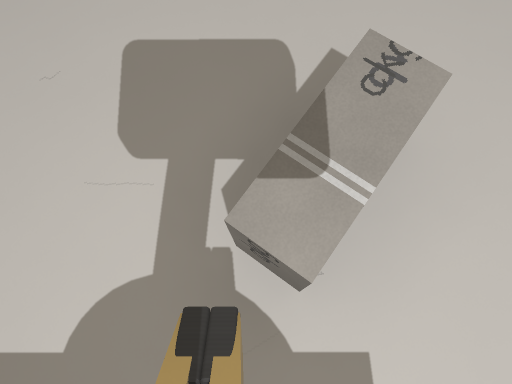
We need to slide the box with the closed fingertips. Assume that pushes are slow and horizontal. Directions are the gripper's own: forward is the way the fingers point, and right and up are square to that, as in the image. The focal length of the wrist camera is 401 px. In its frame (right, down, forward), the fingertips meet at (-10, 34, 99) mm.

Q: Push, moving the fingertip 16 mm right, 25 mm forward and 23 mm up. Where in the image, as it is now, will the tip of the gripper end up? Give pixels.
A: (274, 198)

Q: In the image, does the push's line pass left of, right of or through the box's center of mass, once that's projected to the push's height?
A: Left of it

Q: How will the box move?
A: It slides, and turns clockwise by about 5° (seen from above).
